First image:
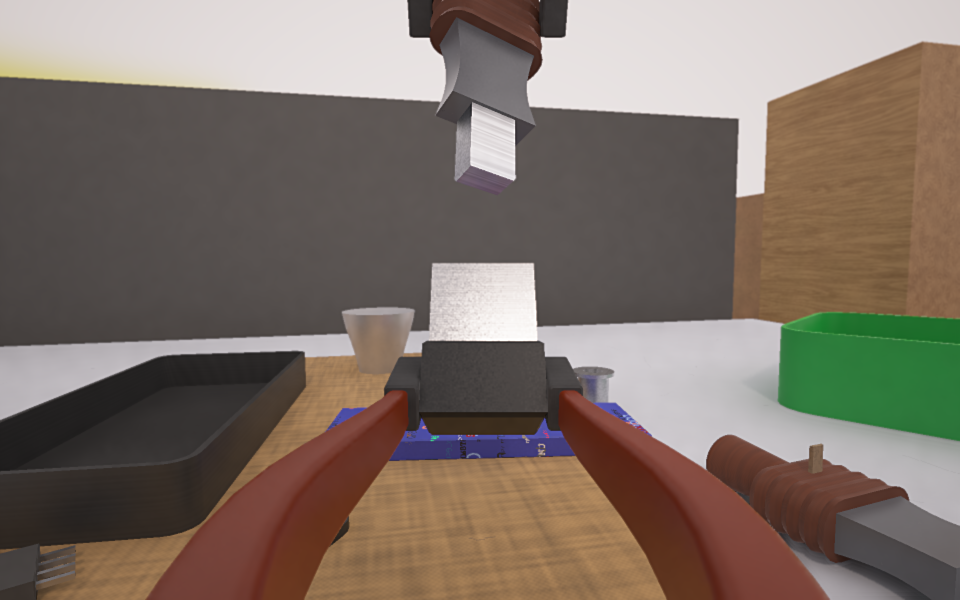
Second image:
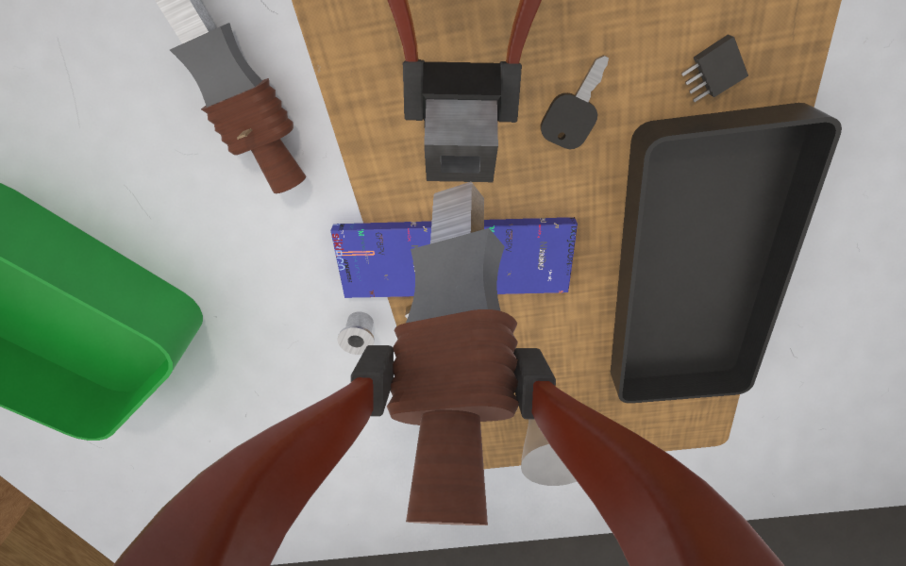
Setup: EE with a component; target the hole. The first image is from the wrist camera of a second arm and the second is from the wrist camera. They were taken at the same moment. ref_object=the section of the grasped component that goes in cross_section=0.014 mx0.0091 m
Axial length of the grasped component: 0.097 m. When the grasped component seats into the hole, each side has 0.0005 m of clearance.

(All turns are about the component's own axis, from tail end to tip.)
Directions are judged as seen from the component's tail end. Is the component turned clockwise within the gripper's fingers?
no
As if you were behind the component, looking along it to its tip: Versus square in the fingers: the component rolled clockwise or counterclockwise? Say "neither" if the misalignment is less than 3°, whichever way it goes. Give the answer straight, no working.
counterclockwise
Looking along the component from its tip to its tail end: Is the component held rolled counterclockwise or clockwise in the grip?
clockwise
